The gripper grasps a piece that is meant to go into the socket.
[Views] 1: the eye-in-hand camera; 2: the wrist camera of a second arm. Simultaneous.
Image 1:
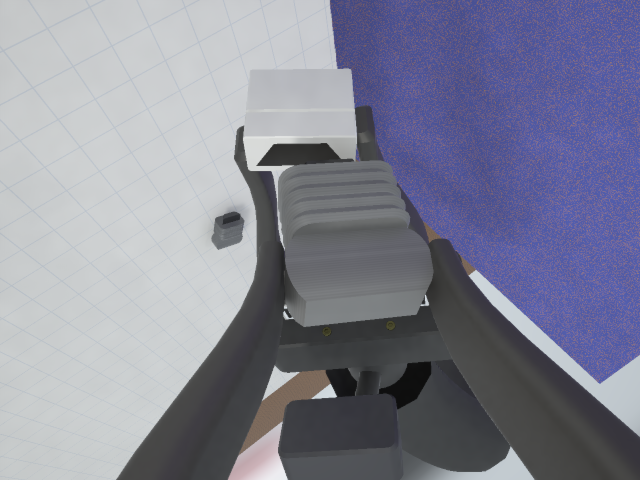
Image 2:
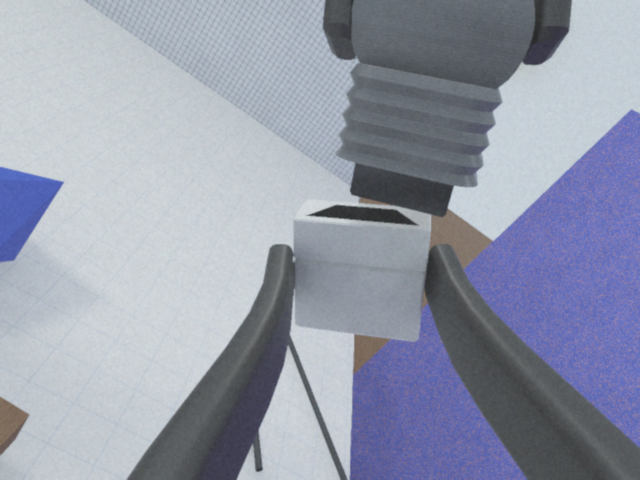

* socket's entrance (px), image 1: (300, 154)
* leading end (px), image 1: (328, 167)
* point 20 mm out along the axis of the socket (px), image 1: (300, 205)
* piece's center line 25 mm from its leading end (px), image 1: (344, 229)
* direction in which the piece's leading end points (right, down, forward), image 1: [-0.16, -0.77, 0.61]
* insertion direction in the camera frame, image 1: [-0.02, -0.82, 0.57]
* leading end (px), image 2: (397, 202)
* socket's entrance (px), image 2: (363, 213)
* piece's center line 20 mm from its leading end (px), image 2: (417, 122)
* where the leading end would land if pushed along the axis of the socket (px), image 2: (396, 218)
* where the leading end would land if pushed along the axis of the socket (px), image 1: (328, 157)
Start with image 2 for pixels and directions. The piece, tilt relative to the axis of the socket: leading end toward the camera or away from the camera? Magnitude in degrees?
3° toward
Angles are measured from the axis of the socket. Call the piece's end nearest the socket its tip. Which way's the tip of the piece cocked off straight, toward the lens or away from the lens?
Toward
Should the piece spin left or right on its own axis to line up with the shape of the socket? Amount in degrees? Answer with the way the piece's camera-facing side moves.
5° right
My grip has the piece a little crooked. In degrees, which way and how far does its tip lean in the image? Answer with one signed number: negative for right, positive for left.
9°
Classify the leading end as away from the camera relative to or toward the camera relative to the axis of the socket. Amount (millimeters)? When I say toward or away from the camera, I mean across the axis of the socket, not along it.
2.0 mm toward
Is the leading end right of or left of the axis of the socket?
right
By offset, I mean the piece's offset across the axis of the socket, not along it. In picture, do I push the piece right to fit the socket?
No
